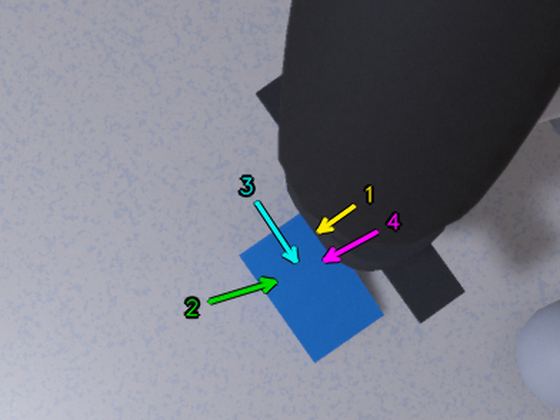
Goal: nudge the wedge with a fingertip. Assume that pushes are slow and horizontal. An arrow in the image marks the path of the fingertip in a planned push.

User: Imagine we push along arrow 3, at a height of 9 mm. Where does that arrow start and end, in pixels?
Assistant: From (257, 202) to (295, 260)

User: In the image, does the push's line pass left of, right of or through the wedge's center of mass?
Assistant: Through it

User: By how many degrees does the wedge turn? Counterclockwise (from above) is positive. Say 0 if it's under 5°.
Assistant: 0
